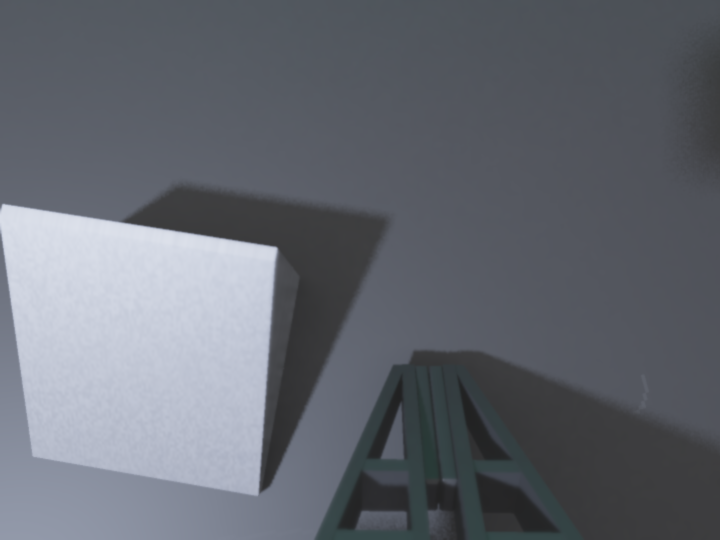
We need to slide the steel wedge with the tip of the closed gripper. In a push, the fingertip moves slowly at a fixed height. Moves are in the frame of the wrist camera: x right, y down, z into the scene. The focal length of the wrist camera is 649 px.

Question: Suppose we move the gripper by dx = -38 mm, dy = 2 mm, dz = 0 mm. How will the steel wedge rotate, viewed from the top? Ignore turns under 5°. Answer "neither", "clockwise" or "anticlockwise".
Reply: clockwise

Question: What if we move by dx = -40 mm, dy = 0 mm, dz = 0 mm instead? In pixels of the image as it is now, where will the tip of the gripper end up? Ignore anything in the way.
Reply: (205, 379)

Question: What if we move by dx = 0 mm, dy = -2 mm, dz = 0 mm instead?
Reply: (427, 369)

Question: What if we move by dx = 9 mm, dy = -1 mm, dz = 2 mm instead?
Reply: (475, 369)
